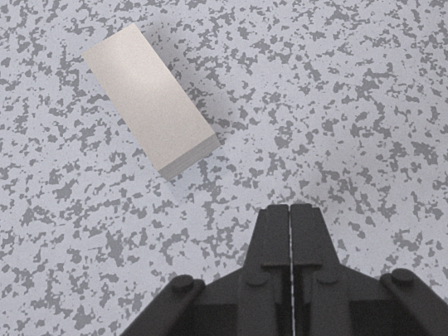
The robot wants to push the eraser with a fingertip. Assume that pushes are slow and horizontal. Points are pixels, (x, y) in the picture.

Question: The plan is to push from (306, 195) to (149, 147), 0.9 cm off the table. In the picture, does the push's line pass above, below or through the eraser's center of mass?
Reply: Below it

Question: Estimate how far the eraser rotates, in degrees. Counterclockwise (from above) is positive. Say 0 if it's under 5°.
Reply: -26
